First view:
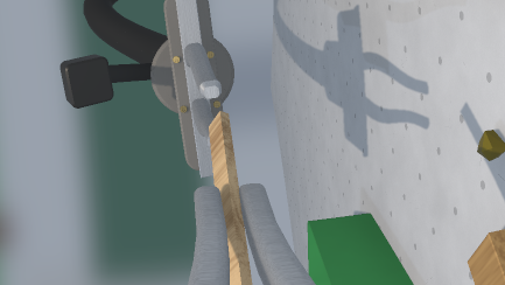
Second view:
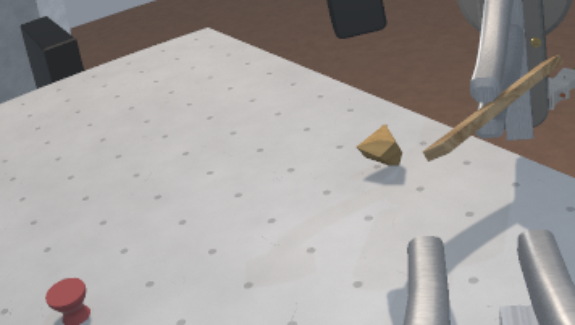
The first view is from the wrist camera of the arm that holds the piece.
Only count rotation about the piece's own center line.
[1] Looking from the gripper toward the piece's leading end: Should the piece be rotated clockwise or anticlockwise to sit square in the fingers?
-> anticlockwise
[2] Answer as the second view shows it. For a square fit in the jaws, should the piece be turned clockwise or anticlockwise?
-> clockwise
